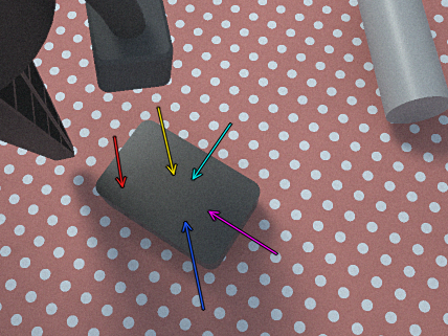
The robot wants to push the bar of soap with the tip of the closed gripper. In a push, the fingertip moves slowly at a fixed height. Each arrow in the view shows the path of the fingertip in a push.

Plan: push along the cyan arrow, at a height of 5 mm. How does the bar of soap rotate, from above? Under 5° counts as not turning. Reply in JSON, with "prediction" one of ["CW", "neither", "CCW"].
{"prediction": "neither"}
